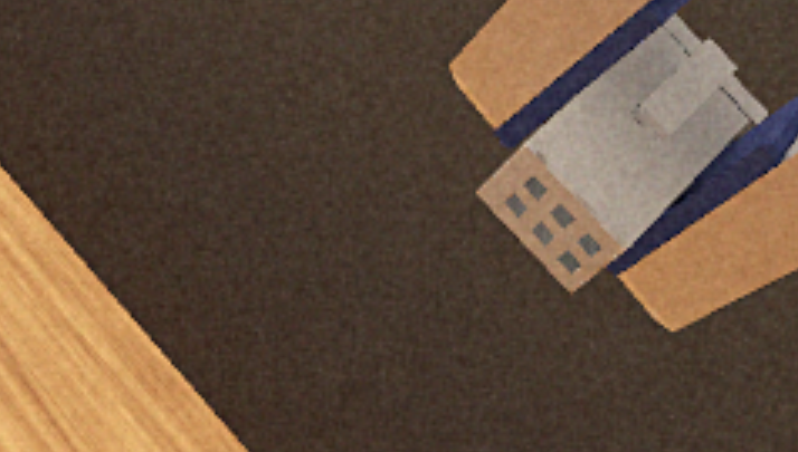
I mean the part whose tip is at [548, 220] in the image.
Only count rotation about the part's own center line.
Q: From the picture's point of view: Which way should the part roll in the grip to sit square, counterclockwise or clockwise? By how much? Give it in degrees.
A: Clockwise, 5°

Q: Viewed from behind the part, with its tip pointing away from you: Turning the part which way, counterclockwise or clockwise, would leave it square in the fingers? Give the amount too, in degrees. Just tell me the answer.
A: Counterclockwise, 5°

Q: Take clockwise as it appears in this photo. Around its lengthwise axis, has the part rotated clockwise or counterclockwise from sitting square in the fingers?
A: Counterclockwise

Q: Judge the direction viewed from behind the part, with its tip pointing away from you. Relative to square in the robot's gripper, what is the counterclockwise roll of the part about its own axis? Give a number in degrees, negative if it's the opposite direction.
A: -5
